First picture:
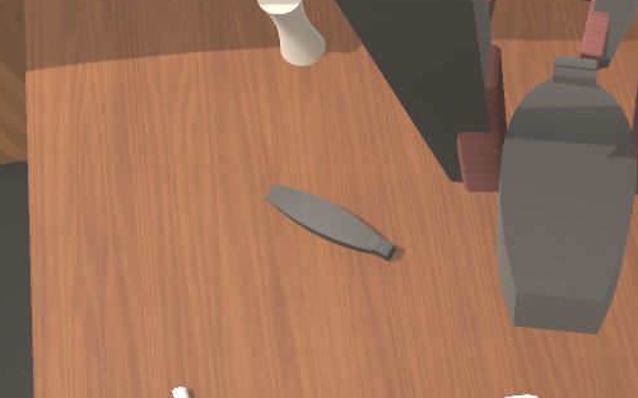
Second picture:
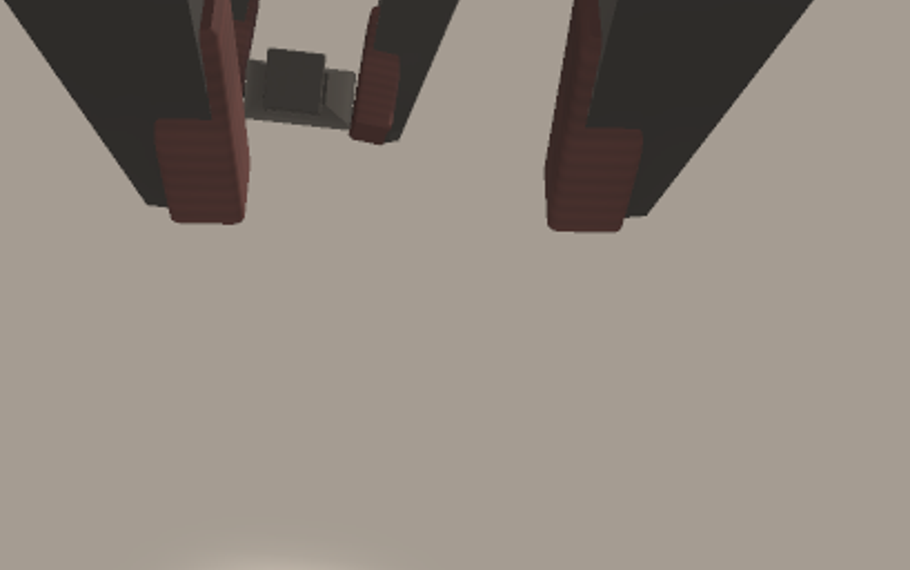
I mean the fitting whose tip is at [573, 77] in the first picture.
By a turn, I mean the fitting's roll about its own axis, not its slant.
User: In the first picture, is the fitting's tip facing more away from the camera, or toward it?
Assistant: away
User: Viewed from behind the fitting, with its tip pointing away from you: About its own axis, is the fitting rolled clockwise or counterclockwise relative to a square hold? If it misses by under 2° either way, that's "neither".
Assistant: clockwise
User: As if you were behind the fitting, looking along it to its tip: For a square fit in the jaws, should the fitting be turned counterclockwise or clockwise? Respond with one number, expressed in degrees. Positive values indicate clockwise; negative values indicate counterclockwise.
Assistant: -5
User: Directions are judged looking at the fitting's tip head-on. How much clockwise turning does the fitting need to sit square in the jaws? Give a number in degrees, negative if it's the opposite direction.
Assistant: 5
